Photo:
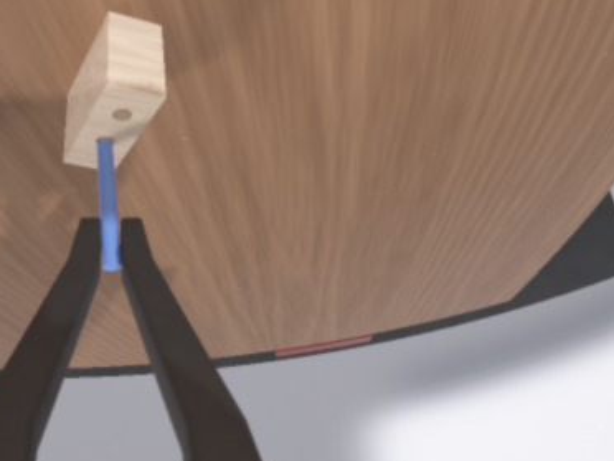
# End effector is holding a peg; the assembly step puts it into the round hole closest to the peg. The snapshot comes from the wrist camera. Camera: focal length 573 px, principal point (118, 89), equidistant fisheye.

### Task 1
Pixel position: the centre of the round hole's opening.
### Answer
(105, 141)
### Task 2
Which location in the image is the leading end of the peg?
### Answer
(104, 144)
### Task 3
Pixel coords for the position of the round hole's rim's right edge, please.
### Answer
(115, 141)
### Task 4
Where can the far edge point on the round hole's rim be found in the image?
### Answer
(105, 146)
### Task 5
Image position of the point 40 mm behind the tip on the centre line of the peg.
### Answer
(112, 267)
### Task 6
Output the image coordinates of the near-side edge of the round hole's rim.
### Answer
(105, 136)
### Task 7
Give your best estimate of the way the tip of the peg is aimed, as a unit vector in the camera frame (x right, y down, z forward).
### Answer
[-0.06, -0.77, 0.63]
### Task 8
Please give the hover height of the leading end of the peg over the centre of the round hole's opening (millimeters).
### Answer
0 mm
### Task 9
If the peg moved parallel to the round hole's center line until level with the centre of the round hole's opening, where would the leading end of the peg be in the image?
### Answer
(104, 143)
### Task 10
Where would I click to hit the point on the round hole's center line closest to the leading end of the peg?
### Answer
(105, 142)
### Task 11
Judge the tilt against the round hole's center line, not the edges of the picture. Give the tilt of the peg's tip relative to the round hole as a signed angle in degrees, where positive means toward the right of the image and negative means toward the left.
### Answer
-4°
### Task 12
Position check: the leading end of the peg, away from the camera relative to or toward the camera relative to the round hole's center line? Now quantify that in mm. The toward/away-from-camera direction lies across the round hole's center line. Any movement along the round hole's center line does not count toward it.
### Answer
Away, 1 mm
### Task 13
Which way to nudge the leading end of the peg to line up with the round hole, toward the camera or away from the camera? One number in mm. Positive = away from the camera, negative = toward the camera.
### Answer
-1
